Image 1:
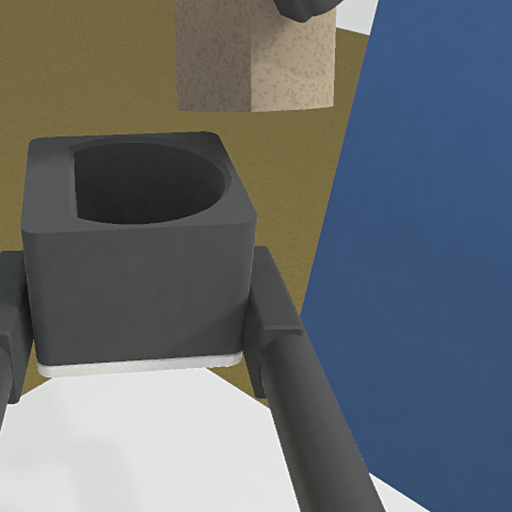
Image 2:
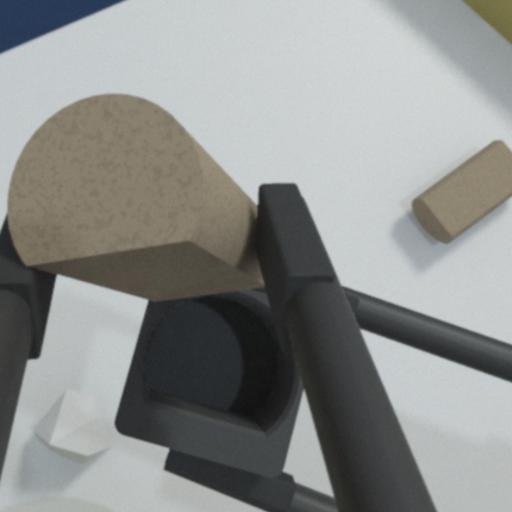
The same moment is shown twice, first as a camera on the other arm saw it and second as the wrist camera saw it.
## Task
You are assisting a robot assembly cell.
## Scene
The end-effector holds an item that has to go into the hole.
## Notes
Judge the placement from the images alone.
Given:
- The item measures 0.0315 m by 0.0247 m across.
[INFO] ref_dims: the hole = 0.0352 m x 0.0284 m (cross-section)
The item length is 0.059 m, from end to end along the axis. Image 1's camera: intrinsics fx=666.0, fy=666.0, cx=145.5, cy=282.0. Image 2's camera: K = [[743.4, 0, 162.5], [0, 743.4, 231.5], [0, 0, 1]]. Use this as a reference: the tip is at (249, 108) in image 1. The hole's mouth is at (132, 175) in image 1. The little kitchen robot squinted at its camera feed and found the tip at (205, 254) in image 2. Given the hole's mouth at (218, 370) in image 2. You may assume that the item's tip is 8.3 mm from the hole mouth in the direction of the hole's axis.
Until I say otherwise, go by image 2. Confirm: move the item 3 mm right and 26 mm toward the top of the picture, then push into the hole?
No. That move goes the wrong way. Tilt the item's back end 18.3° right and 4.2° toward the bottom of the picture, pivoting on its tip. Turn it 21.7° clockwise, as seen from its back end. Shift the item 3 mm right and 26 mm toward the bottom of the picture. Then slide it straight in.
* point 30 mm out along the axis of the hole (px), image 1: (130, 5)
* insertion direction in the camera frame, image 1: [0.00, 0.82, 0.57]
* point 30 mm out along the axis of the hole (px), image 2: (229, 381)
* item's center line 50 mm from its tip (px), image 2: (122, 206)
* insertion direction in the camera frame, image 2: [0.01, 0.11, 0.99]
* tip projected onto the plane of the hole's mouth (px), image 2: (203, 257)
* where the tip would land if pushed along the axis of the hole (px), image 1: (246, 148)

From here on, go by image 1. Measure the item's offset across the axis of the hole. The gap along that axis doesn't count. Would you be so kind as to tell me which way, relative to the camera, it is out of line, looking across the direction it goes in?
Away from the camera

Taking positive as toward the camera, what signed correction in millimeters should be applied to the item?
+14 mm
